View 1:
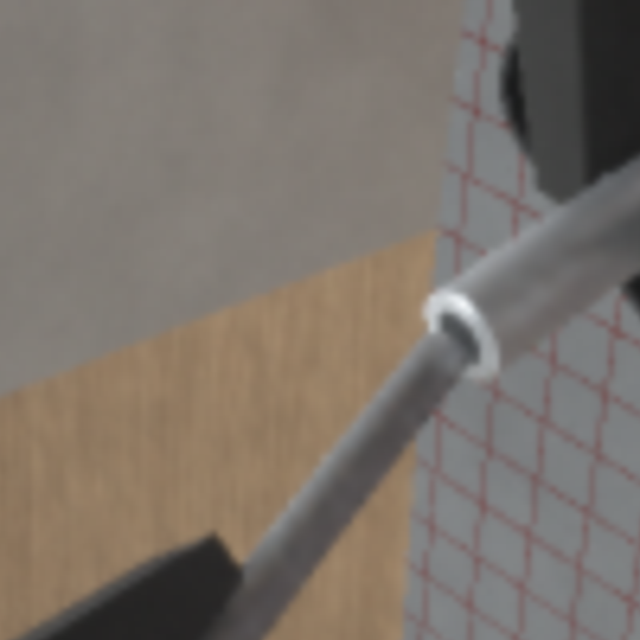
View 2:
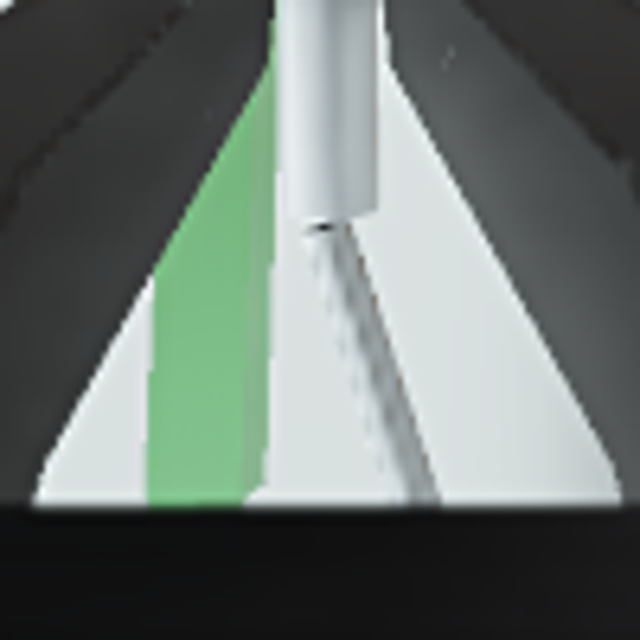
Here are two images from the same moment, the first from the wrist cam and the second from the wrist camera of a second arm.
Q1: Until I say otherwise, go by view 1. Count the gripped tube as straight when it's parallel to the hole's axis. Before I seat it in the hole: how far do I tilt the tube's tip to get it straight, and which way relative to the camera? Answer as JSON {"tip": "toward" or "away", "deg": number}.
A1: {"tip": "toward", "deg": 13.5}

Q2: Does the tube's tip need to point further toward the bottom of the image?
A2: Yes
